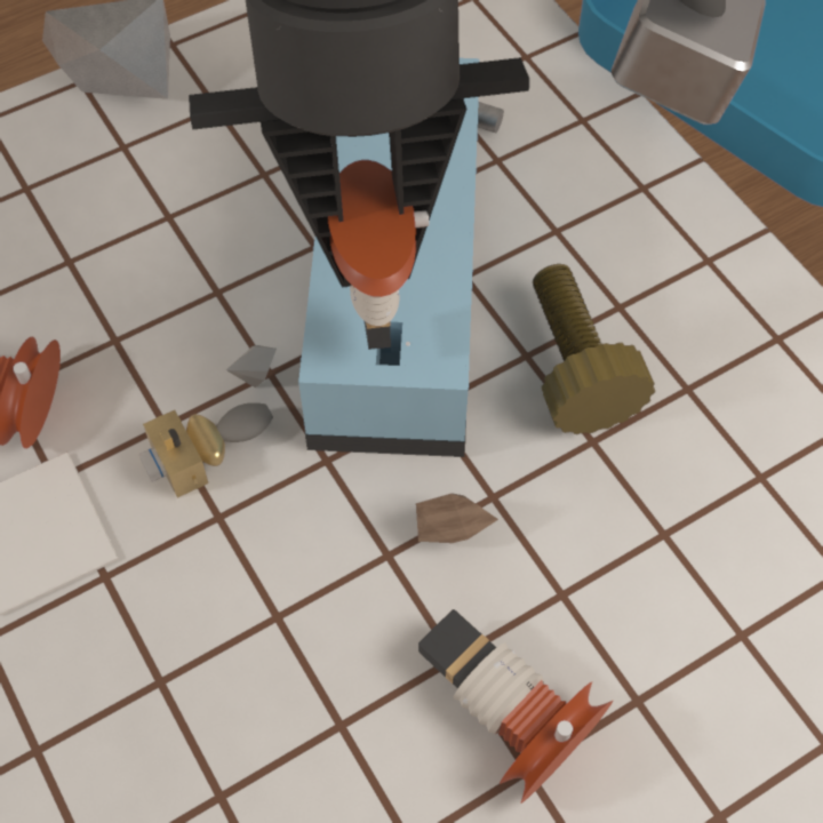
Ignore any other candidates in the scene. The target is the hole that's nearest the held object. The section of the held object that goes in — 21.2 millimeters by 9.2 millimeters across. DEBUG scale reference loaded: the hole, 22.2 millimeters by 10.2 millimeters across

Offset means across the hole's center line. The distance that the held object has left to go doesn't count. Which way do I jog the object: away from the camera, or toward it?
away
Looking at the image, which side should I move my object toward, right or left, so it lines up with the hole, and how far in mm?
Right, 5.3 mm
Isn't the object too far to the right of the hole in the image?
No
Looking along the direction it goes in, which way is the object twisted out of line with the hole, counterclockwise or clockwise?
It's twisted 12° counterclockwise out of line.
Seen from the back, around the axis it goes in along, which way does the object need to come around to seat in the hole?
Clockwise
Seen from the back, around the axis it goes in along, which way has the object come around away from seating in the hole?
Counterclockwise
